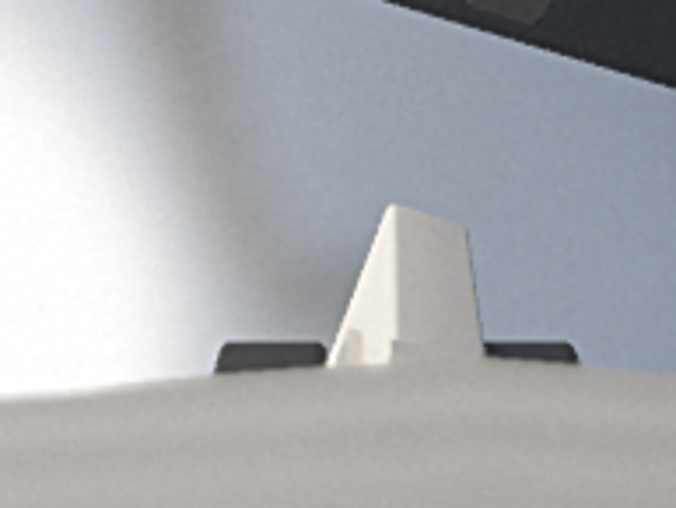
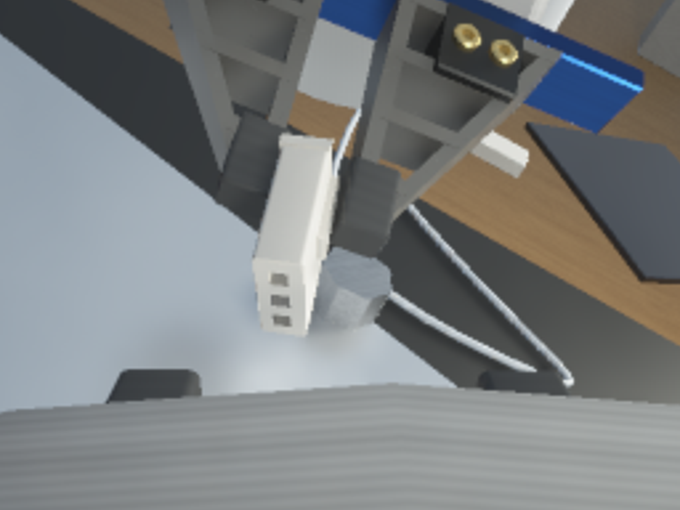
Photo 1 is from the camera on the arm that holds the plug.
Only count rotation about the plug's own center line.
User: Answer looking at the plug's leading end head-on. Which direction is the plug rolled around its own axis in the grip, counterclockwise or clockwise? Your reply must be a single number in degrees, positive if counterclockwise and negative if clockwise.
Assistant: 19.0
